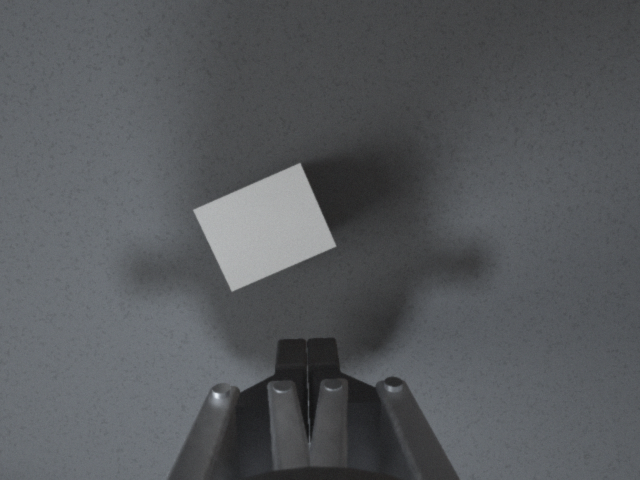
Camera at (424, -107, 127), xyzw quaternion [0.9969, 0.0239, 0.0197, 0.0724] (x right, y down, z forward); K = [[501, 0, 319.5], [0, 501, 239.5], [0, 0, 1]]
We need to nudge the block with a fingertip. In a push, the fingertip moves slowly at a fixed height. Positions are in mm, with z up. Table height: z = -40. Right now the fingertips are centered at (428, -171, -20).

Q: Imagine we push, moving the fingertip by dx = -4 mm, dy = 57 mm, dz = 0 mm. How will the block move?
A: It slides, and turns counterclockwise by about 50° (seen from above).
